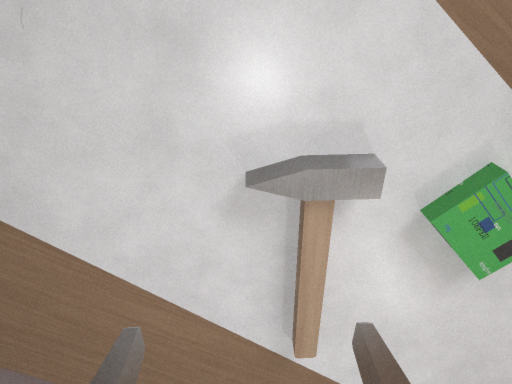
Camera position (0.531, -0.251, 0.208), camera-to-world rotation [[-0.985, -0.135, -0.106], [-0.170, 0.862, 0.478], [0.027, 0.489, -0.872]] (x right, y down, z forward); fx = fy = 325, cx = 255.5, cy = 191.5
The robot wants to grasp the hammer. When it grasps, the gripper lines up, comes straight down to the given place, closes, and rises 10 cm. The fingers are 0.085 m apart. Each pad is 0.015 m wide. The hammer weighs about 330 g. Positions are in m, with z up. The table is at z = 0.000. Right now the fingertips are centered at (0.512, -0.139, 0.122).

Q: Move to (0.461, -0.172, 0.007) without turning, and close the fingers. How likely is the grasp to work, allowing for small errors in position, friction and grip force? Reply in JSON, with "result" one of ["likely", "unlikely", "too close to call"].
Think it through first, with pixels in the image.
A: Open fingertips: (266, 162) and (391, 161)
Their height above the table: 0.007 m
Way in: a finger hits the hammer at (267, 181).
Answer: {"result": "unlikely"}

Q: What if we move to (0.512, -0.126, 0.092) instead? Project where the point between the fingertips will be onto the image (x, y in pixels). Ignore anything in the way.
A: (244, 298)

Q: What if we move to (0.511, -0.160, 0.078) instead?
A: (256, 227)

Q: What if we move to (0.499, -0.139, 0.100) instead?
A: (275, 295)

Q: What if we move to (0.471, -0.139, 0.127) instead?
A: (349, 355)
